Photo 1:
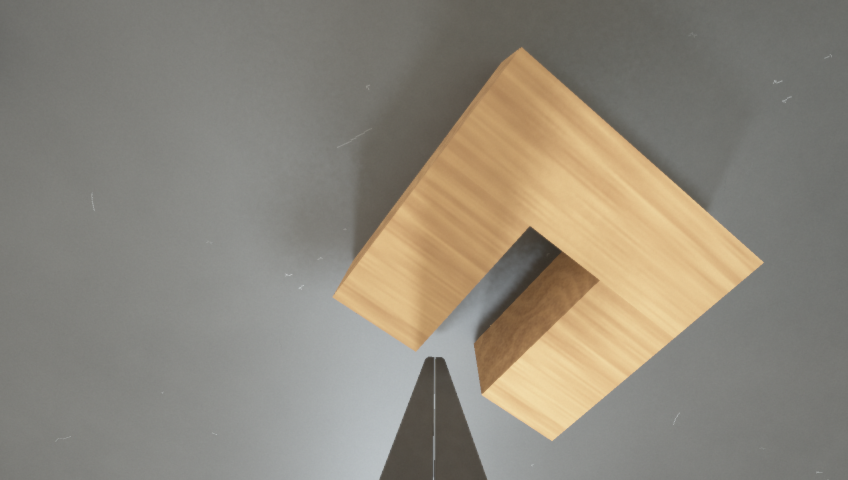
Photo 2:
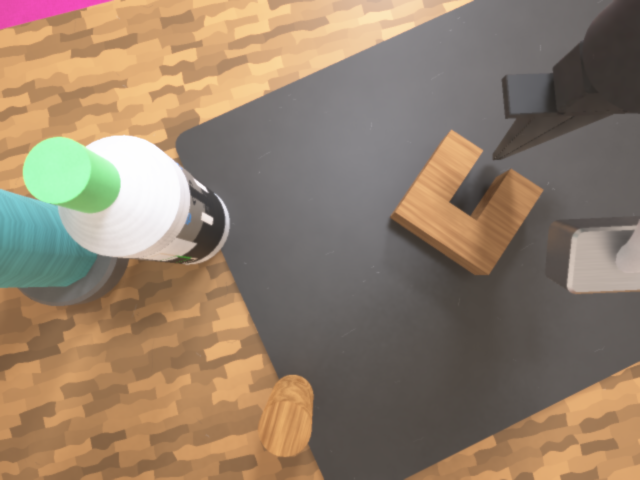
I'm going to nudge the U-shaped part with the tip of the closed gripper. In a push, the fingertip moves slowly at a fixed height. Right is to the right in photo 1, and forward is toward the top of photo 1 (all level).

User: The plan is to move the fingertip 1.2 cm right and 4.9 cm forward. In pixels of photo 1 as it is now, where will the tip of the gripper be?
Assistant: [477, 223]

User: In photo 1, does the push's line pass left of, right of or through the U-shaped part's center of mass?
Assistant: Left of it

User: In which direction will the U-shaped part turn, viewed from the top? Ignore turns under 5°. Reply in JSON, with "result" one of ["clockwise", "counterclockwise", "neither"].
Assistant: {"result": "clockwise"}

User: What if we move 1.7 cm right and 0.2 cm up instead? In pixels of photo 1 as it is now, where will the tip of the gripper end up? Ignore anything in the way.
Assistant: [486, 366]
